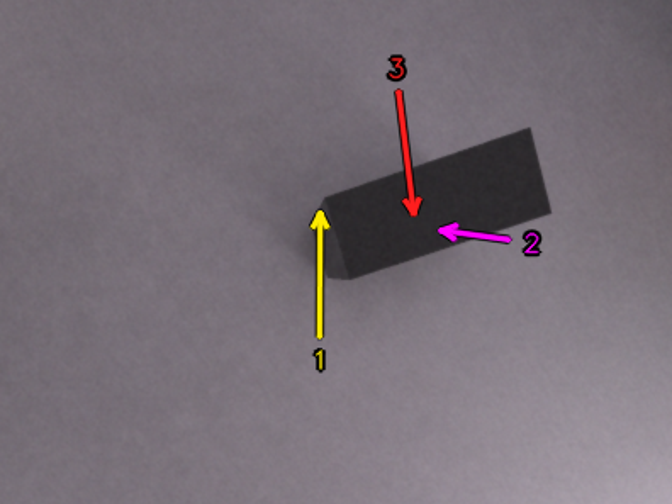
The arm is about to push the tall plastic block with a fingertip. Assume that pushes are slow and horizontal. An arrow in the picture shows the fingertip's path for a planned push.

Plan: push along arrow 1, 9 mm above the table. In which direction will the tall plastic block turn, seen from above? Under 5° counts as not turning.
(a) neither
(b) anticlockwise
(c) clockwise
c
